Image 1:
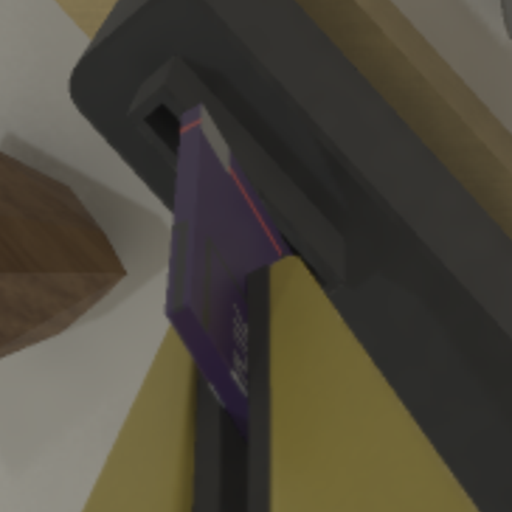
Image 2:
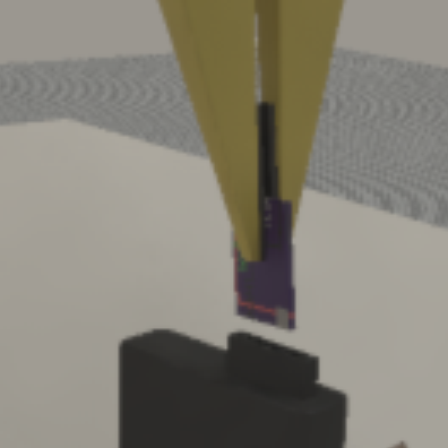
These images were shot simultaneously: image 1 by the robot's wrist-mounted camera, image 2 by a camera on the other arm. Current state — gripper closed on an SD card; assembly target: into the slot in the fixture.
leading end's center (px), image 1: x=254, y=210
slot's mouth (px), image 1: x=235, y=201
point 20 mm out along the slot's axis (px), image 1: x=216, y=296
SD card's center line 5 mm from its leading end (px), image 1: x=254, y=238
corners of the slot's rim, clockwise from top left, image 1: x=142, y=119, x=162, y=102, x=327, y=283, x=307, y=300
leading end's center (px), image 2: x=265, y=322
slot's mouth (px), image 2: x=272, y=344
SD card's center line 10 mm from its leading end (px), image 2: x=263, y=283
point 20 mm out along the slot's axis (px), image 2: x=276, y=270
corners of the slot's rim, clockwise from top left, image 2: x=234, y=333, x=241, y=331, x=312, y=356, x=305, y=358
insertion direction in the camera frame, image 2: [-0.06, 0.95, 0.30]
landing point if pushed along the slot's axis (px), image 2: x=264, y=347
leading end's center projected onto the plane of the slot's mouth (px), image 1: x=258, y=182

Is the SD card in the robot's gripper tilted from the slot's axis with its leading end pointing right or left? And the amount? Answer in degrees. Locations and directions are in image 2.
5 degrees right

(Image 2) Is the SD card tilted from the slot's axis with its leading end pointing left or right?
right

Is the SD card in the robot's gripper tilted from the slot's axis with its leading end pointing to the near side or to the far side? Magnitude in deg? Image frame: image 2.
6 degrees to the near side

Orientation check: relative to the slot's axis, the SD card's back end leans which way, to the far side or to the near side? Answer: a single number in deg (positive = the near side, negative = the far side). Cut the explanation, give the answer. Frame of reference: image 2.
-6

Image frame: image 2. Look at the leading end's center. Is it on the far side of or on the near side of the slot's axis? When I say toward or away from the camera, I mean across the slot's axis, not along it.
near side

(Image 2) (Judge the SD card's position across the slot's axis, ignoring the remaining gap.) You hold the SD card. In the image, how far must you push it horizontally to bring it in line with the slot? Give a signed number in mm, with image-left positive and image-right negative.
-2.1 mm

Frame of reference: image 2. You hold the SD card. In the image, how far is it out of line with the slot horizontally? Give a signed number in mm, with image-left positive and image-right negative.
+2.1 mm

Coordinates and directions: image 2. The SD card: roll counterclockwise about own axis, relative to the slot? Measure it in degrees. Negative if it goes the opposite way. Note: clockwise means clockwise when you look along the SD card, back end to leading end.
-14

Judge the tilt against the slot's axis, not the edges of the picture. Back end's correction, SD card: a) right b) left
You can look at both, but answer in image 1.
b

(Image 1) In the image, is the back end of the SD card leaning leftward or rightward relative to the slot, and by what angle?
Rightward, 5°
